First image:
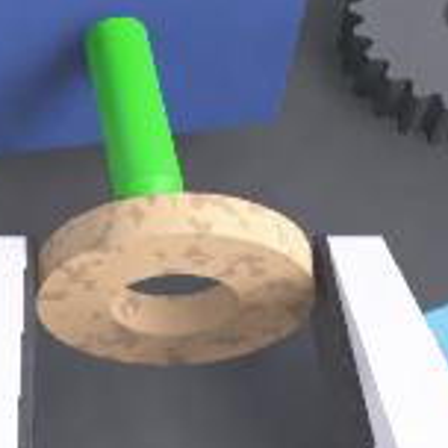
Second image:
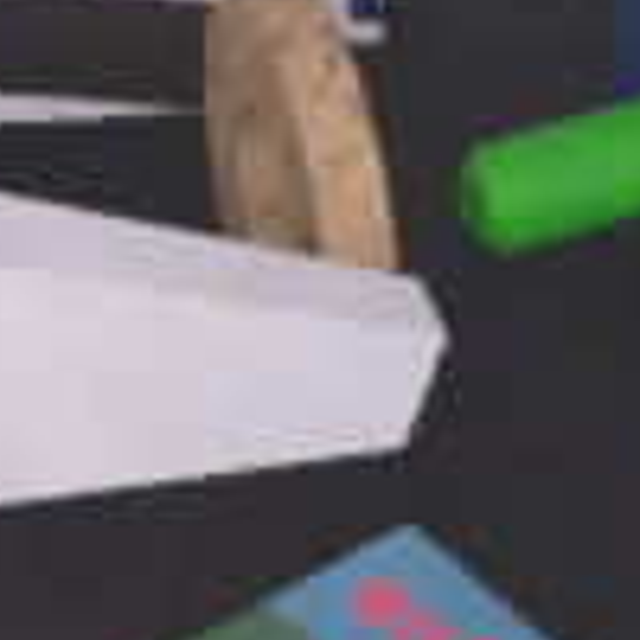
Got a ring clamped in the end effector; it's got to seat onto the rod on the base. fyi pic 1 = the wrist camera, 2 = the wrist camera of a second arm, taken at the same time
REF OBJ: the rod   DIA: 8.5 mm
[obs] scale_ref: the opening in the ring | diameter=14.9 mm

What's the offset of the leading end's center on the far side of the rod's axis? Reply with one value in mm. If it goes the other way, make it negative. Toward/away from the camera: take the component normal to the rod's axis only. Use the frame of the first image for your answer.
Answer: -4.8

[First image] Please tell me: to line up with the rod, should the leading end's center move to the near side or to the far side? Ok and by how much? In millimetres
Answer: 4.8 mm to the far side

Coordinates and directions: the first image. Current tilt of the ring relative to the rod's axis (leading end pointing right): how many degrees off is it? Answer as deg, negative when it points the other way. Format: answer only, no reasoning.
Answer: 8
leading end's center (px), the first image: [173, 266]
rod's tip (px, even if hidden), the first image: [152, 206]
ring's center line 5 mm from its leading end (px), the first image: [174, 304]
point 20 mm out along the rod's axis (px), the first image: [183, 347]
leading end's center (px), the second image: [333, 195]
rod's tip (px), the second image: [473, 205]
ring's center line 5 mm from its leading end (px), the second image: [267, 207]
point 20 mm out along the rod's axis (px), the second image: [230, 276]
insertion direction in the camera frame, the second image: [0.89, -0.29, 0.36]
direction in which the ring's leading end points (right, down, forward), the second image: [0.94, -0.20, 0.26]
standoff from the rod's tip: 11.7 mm
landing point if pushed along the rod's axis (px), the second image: [476, 154]
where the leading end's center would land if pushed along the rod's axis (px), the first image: [154, 184]

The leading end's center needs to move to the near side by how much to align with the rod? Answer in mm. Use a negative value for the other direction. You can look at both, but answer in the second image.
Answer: -3.2
